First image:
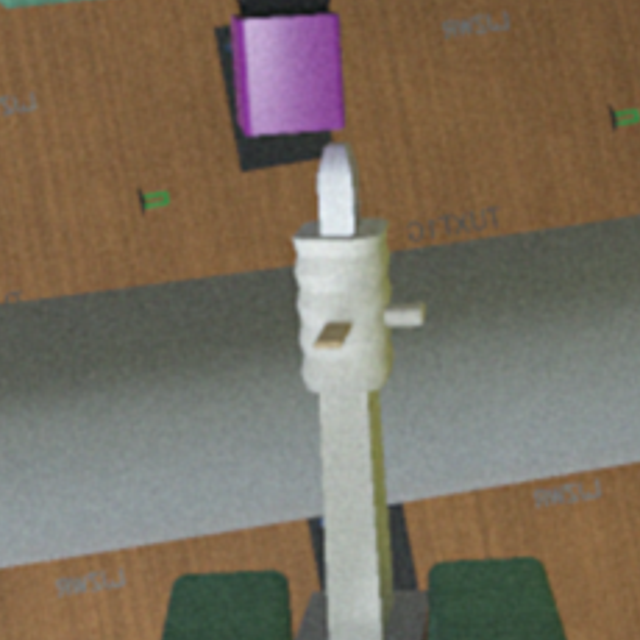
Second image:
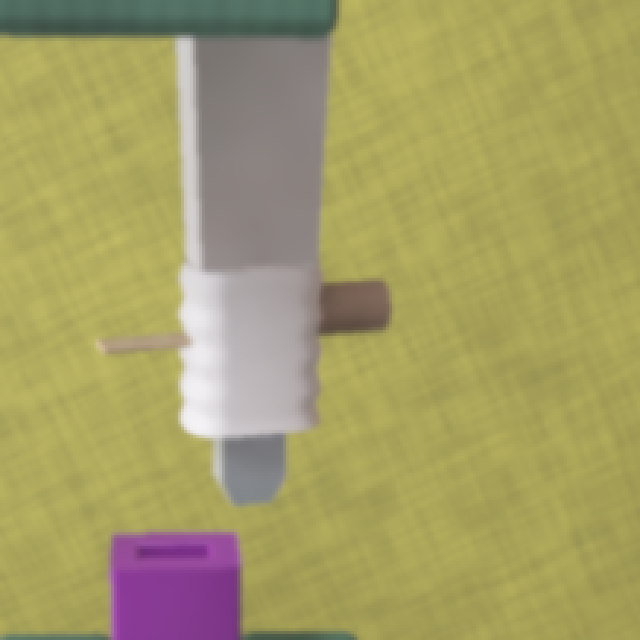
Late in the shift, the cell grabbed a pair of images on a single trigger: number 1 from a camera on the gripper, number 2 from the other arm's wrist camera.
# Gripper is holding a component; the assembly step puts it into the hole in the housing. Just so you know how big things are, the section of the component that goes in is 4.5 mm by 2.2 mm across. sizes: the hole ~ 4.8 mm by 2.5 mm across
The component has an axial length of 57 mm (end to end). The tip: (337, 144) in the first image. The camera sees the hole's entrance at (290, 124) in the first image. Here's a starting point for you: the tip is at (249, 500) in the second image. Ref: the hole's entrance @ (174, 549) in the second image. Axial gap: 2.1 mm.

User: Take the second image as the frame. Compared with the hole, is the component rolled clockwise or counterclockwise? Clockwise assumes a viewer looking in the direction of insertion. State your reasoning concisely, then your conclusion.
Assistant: Across its tip, its midline runs from (230, 502) to (267, 498)
Matched to the hole, that would run from (230, 501) to (268, 500)
So it's rolled about 14° counterclockwise
So: counterclockwise
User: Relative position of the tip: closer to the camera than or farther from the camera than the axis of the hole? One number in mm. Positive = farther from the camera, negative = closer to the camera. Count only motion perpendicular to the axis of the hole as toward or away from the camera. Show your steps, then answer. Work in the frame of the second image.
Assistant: The second image: tip at (249, 500), hole at (174, 549)
The first image: tip at (337, 144), hole at (290, 124)
Let g be the gap along the axis, d the offset away from the second image's camera, and s the offset to the right in the second image
s ≈ 5.1 mm
In the second image it looks 3.3 mm out along the axis: 0.92 g + 0.38 d - 0.01 s = 3.3
In the first image it looks 3.2 mm across the axis (right is positive): 0.99 d - 0.12 s = 3.2
Solving: g = 2.1 mm, d = 3.9 mm
So: 3.9
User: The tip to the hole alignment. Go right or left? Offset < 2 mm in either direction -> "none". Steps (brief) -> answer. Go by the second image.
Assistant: Tip at (249, 500), hole at (174, 549)
Gap along the axis ≈ 2.1 mm
Pushed straight in, it lands at (249, 528)
Its miss has a component of 74.5 px right
Scale that way ≈ 14.59 px/mm
Offset = 74.5 / 14.59 = 5.1 mm
So: left
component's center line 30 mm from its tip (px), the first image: (358, 548)
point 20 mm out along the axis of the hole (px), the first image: (308, 417)
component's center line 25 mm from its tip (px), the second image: (252, 129)
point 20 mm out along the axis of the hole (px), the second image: (171, 255)
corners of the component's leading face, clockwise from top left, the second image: (228, 499), (264, 495), (270, 502), (233, 506)
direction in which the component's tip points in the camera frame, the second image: [0.01, 0.90, 0.43]
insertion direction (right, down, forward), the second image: [0.01, 0.90, 0.43]
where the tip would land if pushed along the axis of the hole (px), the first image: (335, 113)
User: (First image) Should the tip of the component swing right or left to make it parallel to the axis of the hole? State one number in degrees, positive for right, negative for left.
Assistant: 0
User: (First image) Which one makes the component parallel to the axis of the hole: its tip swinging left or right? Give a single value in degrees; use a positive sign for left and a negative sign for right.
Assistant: 0
